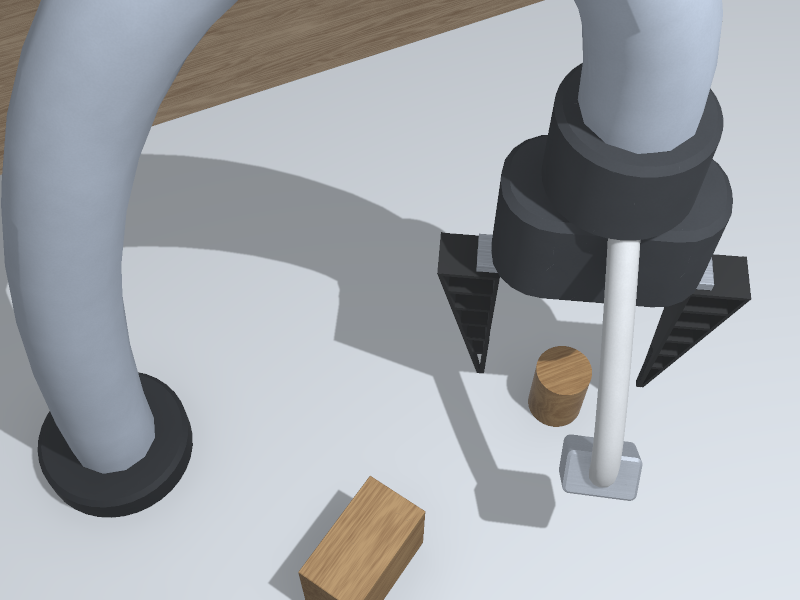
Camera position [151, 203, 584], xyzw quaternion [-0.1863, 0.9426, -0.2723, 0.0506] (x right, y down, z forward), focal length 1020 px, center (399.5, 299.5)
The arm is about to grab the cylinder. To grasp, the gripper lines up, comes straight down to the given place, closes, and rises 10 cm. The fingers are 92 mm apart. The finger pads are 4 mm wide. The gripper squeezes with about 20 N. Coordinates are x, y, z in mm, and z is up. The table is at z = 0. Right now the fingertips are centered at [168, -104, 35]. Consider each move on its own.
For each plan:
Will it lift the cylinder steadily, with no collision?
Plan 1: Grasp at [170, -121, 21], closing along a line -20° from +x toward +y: No.
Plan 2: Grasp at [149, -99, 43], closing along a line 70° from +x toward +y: No.
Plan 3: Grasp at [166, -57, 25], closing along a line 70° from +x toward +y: No.
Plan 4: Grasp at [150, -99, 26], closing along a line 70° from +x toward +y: No.
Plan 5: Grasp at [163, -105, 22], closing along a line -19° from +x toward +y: Yes.
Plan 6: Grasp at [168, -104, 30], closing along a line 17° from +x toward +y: Yes.
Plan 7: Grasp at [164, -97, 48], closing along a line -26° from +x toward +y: No.
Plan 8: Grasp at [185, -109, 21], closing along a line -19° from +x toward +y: Yes.
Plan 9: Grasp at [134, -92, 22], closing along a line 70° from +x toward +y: No.
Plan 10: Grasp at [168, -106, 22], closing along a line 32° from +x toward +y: Yes.
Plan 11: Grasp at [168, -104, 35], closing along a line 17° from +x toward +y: Yes.
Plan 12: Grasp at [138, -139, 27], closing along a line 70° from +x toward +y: No.
